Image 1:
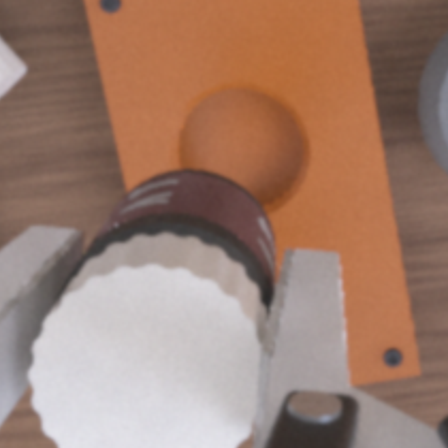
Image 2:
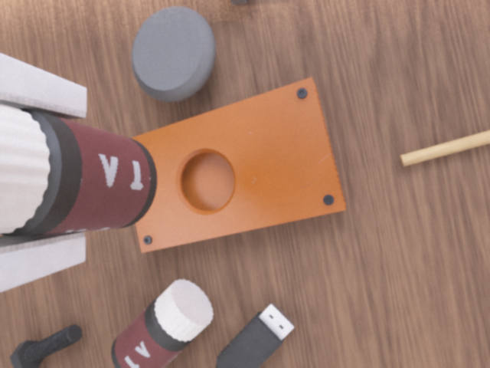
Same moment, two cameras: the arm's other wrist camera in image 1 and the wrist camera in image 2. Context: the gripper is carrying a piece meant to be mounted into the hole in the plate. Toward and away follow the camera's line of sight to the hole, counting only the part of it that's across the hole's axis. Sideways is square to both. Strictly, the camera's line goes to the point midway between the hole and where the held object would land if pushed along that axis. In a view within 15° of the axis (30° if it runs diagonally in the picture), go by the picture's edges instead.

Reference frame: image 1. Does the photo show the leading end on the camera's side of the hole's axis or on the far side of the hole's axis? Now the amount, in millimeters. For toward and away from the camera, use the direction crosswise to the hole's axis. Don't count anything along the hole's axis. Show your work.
Image 1: leading end at (190, 249), hole at (239, 152)
Image 2: leading end at (123, 182), hole at (204, 181)
Let g be the gap along the axis, d the offset away from image 1's camera, and s the offset to the right in image 1
s ≈ 0.6 mm
In image 1 it looks 17.0 mm out along the axis: 0.26 g + 0.96 d = 17.0
In image 2 it looks 24.0 mm out along the axis: 0.42 g - 0.82 d - 0.39 s = 24.0
Solving: g = 60.4 mm, d = 1.4 mm
So: far side, 1.4 mm

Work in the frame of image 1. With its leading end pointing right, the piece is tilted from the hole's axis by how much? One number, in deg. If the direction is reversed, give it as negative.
-3

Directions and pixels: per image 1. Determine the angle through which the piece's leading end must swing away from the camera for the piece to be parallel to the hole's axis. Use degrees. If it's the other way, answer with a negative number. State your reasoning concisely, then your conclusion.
If it were straight, the piece would be seen about 22° from end-on
It's seen about 18° from end-on
Its back end leans 22 - 18 = 4° towards the camera, so its leading end points away from the camera
So: -4
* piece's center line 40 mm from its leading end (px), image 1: (158, 351)
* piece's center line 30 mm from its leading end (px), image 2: (28, 172)
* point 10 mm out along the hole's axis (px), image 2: (195, 181)
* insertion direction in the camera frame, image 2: [0.31, -0.01, 0.95]
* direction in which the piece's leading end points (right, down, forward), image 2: [0.36, 0.07, 0.93]
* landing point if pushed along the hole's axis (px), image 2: (207, 181)
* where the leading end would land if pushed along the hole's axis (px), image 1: (239, 157)
